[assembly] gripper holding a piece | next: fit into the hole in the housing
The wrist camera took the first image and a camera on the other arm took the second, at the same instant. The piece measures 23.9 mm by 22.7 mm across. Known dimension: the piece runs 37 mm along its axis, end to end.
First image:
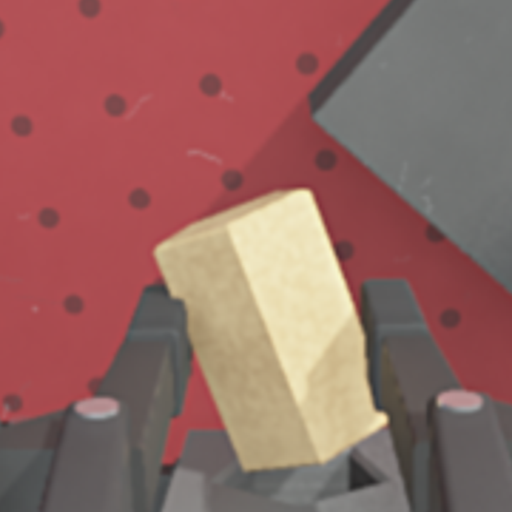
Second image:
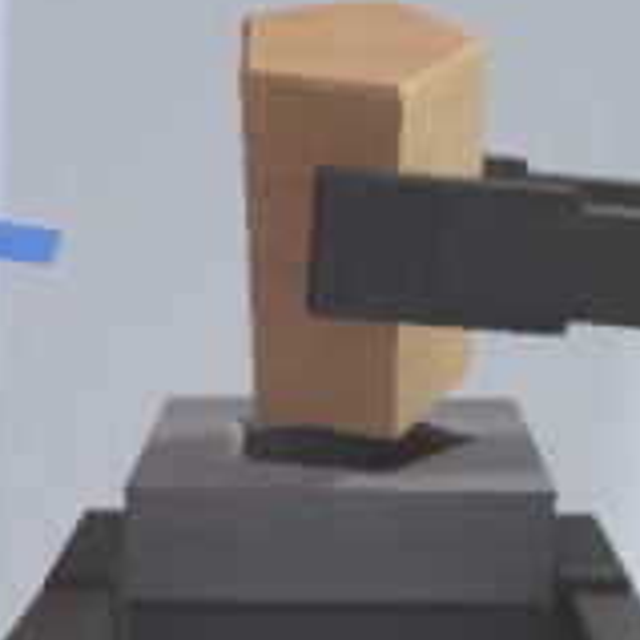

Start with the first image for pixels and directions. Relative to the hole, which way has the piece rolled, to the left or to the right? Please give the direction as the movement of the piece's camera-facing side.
right

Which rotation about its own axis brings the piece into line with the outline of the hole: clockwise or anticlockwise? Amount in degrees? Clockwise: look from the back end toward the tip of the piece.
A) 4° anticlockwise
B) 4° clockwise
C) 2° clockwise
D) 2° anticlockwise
C

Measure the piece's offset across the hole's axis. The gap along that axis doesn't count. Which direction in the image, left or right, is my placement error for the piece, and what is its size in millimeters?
Right, 2.9 mm

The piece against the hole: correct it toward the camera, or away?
away

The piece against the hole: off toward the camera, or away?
toward the camera
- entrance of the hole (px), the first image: [300, 470]
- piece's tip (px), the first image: [319, 439]
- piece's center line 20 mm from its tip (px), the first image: [272, 320]
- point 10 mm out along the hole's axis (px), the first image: [299, 409]
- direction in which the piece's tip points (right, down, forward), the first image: [0.36, 0.91, 0.20]
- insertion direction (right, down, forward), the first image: [0.02, 0.97, 0.25]
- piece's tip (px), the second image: [352, 381]
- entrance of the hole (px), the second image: [340, 438]
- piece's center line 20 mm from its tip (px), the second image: [352, 208]
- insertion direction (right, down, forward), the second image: [-0.01, 0.95, 0.32]
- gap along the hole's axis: 5.5 mm
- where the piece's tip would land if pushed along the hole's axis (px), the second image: [352, 432]
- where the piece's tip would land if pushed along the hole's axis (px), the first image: [319, 473]

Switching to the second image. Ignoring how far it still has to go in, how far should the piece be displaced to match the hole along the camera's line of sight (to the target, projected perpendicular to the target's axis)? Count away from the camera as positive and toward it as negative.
-2.9 mm

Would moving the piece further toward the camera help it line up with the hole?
Yes
